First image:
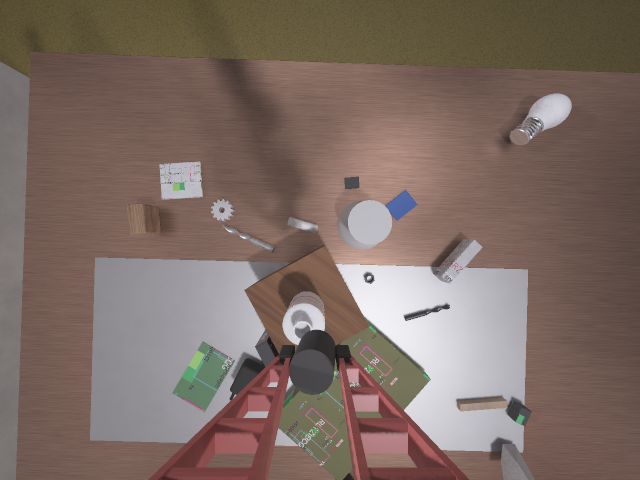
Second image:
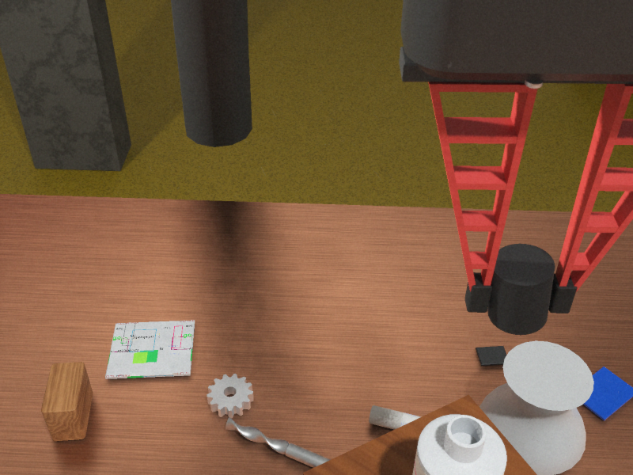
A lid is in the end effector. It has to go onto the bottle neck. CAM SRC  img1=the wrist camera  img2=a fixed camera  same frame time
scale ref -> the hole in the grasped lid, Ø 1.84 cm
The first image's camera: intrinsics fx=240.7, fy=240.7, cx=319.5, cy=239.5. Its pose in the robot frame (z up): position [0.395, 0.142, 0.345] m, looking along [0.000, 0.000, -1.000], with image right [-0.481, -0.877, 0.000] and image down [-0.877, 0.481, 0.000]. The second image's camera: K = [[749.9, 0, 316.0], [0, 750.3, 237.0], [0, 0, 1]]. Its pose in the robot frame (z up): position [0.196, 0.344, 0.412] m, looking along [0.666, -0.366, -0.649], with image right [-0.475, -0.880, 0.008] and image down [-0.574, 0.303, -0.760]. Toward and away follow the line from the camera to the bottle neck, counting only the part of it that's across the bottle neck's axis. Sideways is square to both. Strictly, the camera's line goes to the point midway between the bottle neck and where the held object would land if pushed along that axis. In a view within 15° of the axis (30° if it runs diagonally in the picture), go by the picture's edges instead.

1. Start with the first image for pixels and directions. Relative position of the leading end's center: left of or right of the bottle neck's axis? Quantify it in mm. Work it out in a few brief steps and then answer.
Leading end at (317, 347), bottle neck at (302, 330)
Gap along the axis ≈ 60.4 mm
Pushed straight on, it lands at (318, 316)
Its miss has a component of 13.8 px right
Scale that way ≈ 1.16 px/mm
Offset = 13.8 / 1.16 = 11.9 mm
=> 11.9 mm right
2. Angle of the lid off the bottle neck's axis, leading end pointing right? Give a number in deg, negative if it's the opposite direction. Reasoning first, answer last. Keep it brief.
Leading end at (317, 347)
20 mm back along its center line: (313, 365)
If it were straight, that would be at (317, 364)
The difference has a component of 3.9 px left
At about 1.89 px/mm, that's 3.9 / 1.89 = 2.1 mm
Its rear end leans asin(2.1 / 20) = 6° that way, so its leading end points right
=> +6
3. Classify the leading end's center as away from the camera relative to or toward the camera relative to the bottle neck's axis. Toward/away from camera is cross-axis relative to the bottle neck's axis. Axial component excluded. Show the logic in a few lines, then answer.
The first image: leading end at (317, 347), bottle neck at (302, 330)
The second image: leading end at (517, 313), bottle neck at (466, 430)
Let g be the gap along the axis, d the offset away from the first image's camera, and s the offset to the right in the first image
s ≈ 11.9 mm
In the first image it looks 8.1 mm out along the axis: 0.36 g + 0.93 d - 0.07 s = 8.1
In the second image it looks 48.8 mm out along the axis: 0.6 g - 0.78 d + 0.17 s = 48.8
Solving: g = 60.2 mm, d = -13.7 mm
=> toward
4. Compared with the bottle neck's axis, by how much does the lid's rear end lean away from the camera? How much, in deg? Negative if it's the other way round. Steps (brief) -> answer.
If it were straight, the lid would be seen about 24° from end-on
It's seen about 25° from end-on
Its rear end leans 25 - 24 = 1° away from the camera, so its leading end points toward the camera
=> +1
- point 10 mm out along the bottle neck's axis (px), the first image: (301, 335)
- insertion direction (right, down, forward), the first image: [0.00, 0.00, 1.00]
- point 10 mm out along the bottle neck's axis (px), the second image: (470, 416)
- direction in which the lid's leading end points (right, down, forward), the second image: [0.10, 0.75, 0.65]
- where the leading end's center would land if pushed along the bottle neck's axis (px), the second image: (492, 407)
